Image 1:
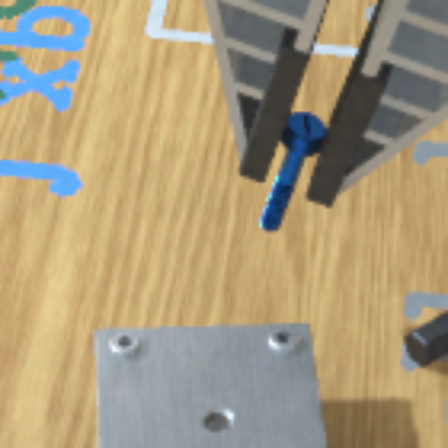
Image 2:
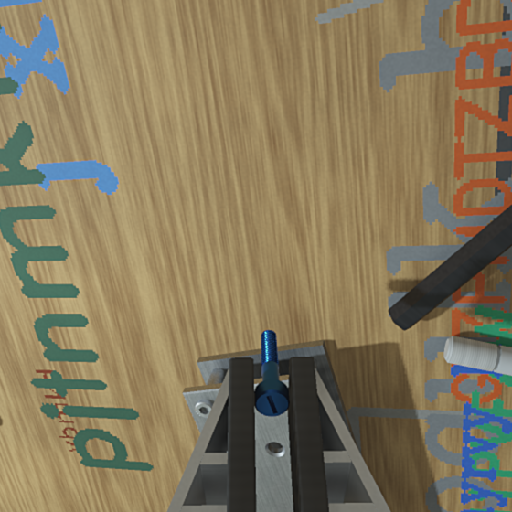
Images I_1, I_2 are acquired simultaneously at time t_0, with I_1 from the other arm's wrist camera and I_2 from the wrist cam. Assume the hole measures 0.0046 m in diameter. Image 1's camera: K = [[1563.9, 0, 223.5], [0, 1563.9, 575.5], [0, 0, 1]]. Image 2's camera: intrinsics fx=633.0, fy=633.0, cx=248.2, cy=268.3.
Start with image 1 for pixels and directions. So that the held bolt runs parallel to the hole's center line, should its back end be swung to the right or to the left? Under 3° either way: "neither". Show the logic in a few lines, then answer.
Tip at [269, 225]
20 mm back along its center line: [299, 146]
If it were straight, that would be at [275, 139]
The difference has a component of 23.6 px to the right
At about 5.59 px/mm, that's 23.6 / 5.59 = 4.2 mm
Its back end leans asin(4.2 / 20) = 12° that way, so its tip points to the left
Answer: left
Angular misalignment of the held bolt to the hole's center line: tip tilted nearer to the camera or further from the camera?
further
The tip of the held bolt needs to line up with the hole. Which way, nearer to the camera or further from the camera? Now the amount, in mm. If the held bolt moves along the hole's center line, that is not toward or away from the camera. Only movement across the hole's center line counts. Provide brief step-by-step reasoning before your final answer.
Image 1: tip at [269, 225], hole at [217, 419]
Image 2: tip at [268, 335], hole at [275, 449]
Let g be the gap along the axis, d the offset away from image 1's camera, and s the offset to the right in image 1
s ≈ 7.5 mm
In image 1 it looks 37.0 mm out along the axis: 0.66 g + 0.75 d - 0.02 s = 37.0
In image 2 it looks -25.8 mm out along the axis: 0.72 g - 0.65 d - 0.24 s = -25.8
Solving: g = 6.3 mm, d = 44.0 mm
Answer: nearer, 44.0 mm
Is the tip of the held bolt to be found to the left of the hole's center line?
no
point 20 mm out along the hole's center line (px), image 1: [220, 339]
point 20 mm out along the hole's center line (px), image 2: [261, 503]
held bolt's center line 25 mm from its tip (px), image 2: [272, 404]
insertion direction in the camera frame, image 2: [0.21, -0.47, 0.85]
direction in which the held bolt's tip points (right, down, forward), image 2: [0.00, -0.49, 0.87]
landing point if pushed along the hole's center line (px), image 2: [273, 321]
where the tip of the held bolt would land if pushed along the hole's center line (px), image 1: [267, 251]
